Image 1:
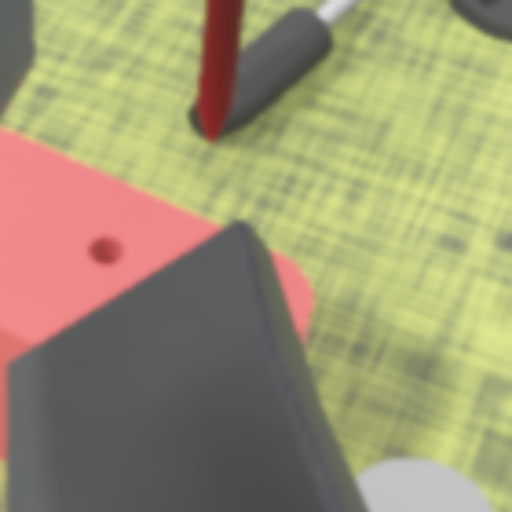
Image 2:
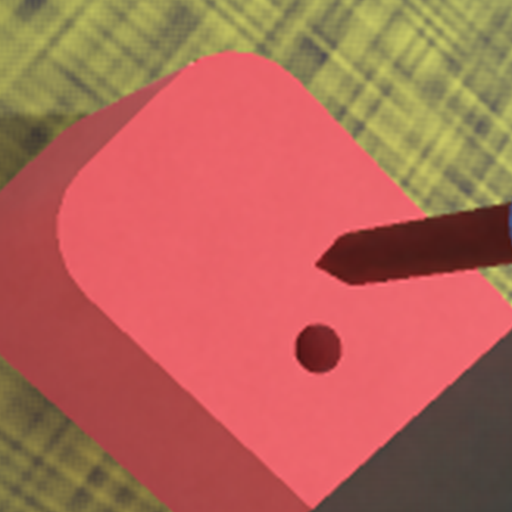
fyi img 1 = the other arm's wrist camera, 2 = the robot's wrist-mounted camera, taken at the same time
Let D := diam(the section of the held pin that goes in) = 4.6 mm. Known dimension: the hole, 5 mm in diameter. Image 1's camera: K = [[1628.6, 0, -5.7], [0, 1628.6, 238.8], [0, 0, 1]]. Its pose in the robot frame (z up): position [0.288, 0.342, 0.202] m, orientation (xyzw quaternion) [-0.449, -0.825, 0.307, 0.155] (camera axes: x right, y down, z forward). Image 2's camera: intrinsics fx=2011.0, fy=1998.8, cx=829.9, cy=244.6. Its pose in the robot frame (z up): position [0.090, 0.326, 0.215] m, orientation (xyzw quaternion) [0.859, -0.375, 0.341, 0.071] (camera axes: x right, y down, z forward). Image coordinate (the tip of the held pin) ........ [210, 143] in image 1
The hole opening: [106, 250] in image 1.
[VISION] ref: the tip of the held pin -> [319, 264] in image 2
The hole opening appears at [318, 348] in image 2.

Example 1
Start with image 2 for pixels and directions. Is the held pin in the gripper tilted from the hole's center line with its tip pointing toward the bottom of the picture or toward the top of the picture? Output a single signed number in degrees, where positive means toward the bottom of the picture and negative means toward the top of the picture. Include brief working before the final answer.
Tip at [319, 264]
20 mm back along its center line: [430, 246]
If it were straight, that would be at [433, 232]
The difference has a component of 13.1 px toward the bottom of the picture
At about 12.71 px/mm, that's 13.1 / 12.71 = 1.0 mm
Its back end leans asin(1.0 / 20) = 3° that way, so its tip points toward the top of the picture
=> -3

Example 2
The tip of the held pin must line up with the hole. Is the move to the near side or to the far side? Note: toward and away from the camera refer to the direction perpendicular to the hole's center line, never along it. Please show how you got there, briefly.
Image 2: tip at [319, 264], hole at [318, 348]
Image 1: tip at [210, 143], hole at [106, 250]
Let g be the gap along the axis, d the offset away from image 2's camera, and s the offset downward in image 2
s ≈ -7.5 mm
In image 2 it looks 1.5 mm out along the axis: 0.44 g + 0.9 d + 0.04 s = 1.5
In image 1 it looks 13.8 mm out along the axis: 0.64 g - 0.37 d + 0.67 s = 13.8
Solving: g = 23.8 mm, d = -9.7 mm
=> far side

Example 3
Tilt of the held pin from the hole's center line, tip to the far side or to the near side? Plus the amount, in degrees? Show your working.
If it were straight, the held pin would be seen about 27° from end-on
It's seen about 25° from end-on
Its back end leans 27 - 25 = 2° to the near side, so its tip points to the far side
=> far side, 2 degrees
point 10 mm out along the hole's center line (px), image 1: [108, 201]
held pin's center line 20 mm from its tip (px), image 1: [224, 15]
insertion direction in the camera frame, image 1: [0.02, 0.65, 0.76]
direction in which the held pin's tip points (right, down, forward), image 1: [0.02, 0.69, 0.72]
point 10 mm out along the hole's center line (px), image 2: [365, 338]
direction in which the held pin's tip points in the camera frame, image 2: [-0.63, 0.08, 0.77]
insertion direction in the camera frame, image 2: [-0.64, 0.13, 0.76]
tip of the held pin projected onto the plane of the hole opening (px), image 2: [207, 296]
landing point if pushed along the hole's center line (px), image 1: [196, 266]
